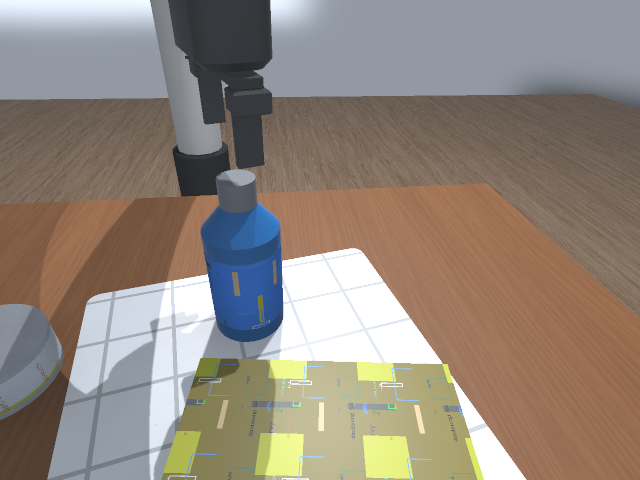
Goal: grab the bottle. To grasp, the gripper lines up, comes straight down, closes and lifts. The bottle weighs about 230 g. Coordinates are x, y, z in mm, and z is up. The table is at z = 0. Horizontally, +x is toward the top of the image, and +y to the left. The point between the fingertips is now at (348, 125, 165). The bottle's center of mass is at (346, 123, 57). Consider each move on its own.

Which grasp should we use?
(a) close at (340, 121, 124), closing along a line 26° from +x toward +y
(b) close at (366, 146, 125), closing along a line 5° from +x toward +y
(a)
